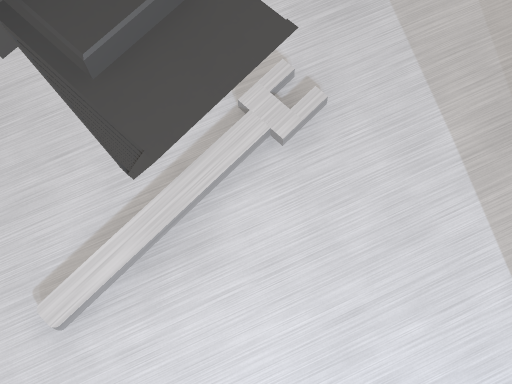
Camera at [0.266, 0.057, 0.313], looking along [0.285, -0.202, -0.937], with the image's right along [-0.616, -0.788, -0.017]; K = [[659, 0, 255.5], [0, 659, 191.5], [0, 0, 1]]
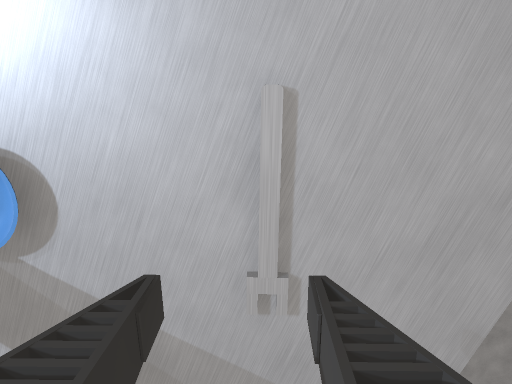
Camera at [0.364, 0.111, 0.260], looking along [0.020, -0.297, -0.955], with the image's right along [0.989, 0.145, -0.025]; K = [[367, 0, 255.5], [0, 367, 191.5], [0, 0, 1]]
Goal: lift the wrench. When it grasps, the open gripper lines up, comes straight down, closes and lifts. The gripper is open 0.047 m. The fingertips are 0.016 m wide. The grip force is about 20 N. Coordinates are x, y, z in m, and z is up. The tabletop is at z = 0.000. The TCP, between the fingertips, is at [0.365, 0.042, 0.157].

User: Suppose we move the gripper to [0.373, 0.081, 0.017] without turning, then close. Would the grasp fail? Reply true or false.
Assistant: true

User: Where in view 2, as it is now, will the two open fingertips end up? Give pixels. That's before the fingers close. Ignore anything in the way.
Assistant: [235, 127] and [306, 126]

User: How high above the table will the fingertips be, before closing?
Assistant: 0.017 m
